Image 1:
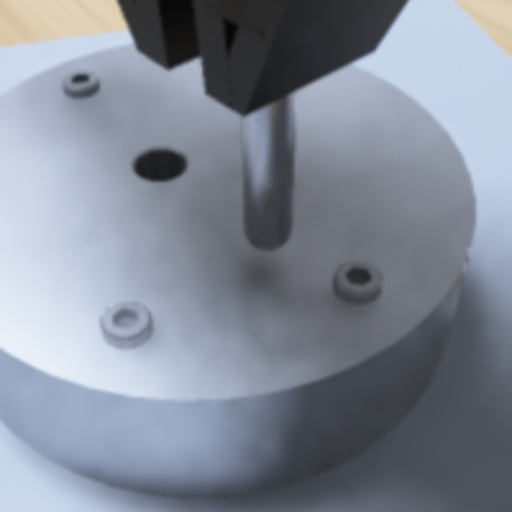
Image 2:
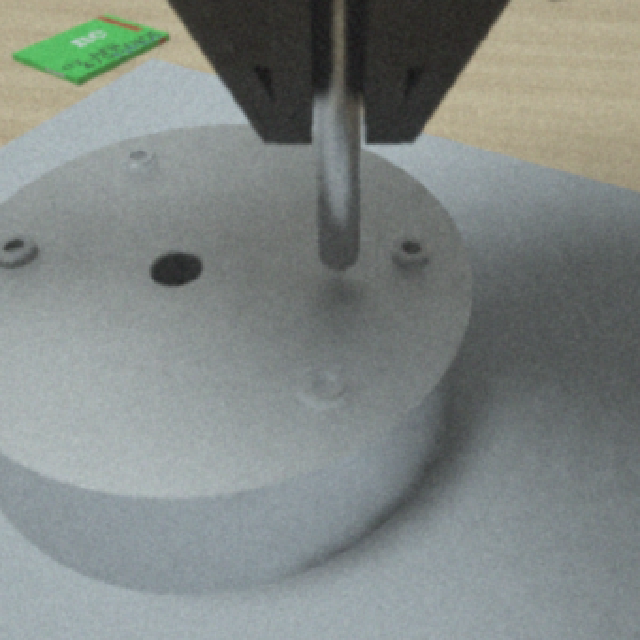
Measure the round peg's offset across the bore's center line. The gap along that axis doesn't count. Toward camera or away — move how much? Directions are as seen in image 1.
16.1 mm away from the camera.

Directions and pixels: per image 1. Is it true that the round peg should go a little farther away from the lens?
Yes

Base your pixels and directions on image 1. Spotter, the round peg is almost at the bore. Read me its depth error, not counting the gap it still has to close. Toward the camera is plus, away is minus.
+16.1 mm

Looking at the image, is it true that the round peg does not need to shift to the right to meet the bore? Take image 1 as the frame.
Yes

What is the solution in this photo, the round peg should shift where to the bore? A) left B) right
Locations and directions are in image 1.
A

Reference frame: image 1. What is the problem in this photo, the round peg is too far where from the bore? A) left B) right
B
